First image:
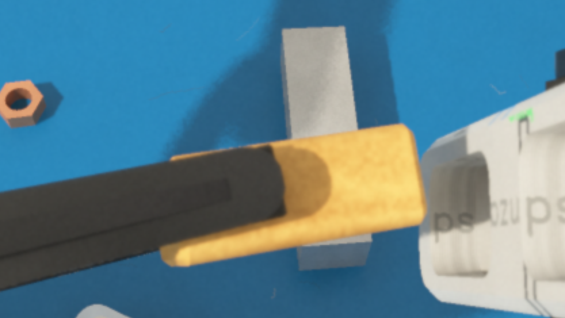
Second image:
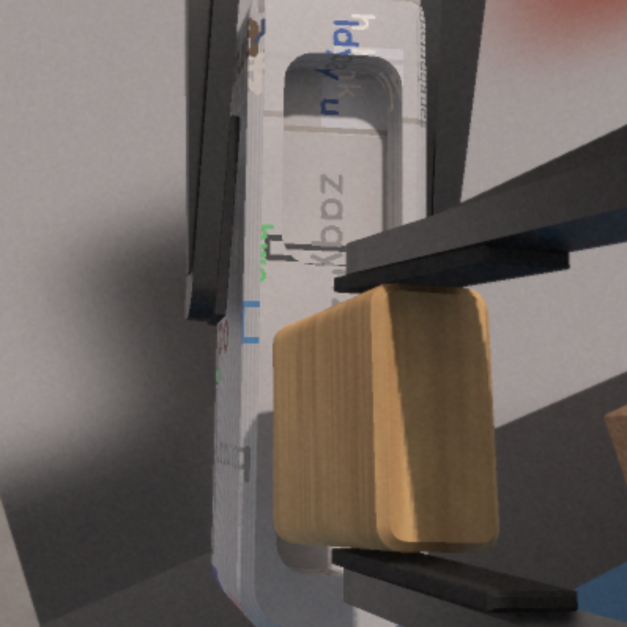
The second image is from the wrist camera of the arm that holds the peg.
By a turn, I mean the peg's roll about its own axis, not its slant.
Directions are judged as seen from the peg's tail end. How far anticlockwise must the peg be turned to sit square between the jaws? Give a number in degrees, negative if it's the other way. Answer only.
0
